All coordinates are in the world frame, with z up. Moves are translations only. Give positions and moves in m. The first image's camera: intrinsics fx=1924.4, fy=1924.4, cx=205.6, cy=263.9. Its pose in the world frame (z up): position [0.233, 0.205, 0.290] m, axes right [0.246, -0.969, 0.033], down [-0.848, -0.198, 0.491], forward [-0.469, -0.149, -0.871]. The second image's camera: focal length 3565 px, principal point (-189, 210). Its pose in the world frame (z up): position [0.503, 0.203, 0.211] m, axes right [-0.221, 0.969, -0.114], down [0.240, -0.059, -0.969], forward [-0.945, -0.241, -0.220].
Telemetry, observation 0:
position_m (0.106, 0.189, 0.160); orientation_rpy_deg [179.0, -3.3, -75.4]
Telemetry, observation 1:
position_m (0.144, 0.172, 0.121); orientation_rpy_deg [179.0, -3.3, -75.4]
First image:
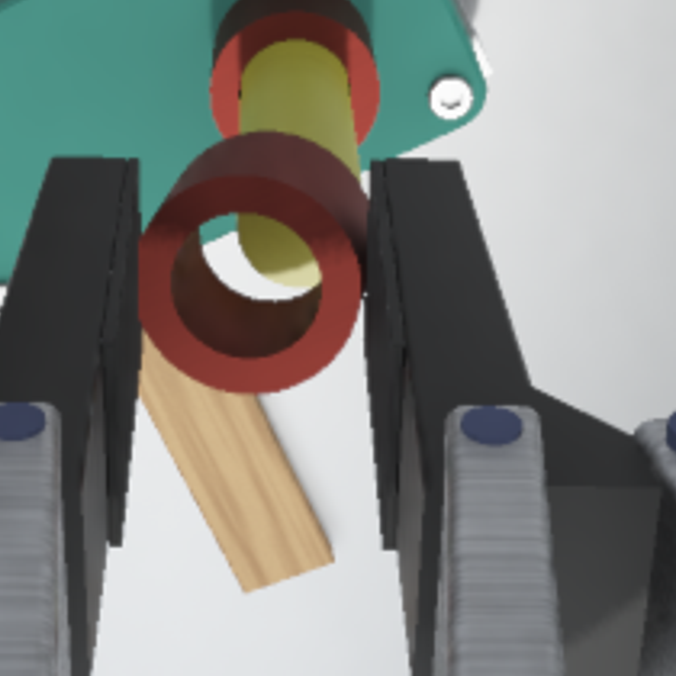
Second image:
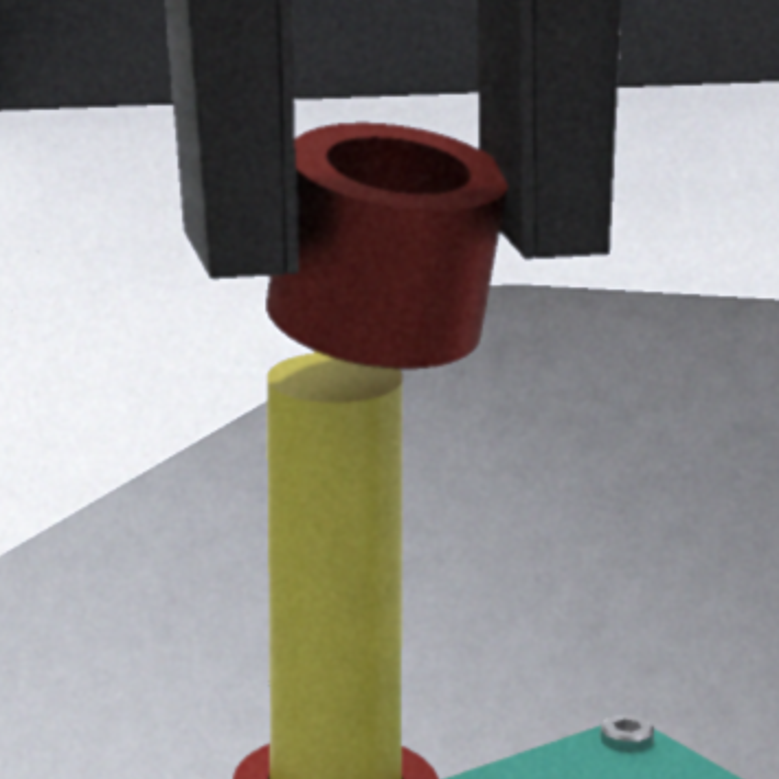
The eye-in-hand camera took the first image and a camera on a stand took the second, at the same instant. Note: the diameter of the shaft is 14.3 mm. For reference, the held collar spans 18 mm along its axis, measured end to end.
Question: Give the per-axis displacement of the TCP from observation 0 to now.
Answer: (0.038, -0.017, -0.039)
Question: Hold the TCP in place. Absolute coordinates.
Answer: (0.144, 0.172, 0.121)
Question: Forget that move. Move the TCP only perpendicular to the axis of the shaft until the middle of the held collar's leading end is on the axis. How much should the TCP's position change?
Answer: (-0.001, -0.004, 0.000)
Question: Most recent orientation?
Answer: [179.0, -3.3, -75.4]
